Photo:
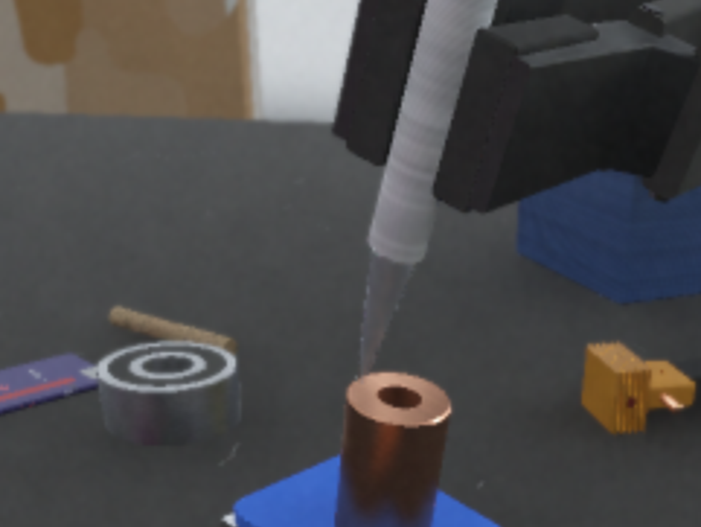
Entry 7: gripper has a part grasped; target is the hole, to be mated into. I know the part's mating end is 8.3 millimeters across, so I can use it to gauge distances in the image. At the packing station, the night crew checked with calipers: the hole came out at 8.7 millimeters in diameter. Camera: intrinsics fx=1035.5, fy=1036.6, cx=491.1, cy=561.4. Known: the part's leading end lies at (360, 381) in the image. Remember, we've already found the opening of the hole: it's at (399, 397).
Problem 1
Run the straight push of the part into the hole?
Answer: Not yet. Tilt the part's tail end 7.8° left and 4.0° away from the camera, pivoting on its tip. Shift the part 7.7 mm right and 3.7 mm towards the camera. Then guide it straight in.

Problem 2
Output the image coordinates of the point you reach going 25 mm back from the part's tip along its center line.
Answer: (392, 263)

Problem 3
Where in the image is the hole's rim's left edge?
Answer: (376, 394)

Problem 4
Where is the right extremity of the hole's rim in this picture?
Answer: (422, 400)

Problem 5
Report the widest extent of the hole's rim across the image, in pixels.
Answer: 46

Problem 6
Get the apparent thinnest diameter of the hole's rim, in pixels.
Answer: 22

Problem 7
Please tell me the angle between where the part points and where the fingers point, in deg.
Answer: 90.0

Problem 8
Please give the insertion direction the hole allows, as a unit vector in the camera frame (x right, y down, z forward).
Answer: [-0.17, 0.79, 0.59]

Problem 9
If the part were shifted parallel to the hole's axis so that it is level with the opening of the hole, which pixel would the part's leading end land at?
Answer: (360, 382)
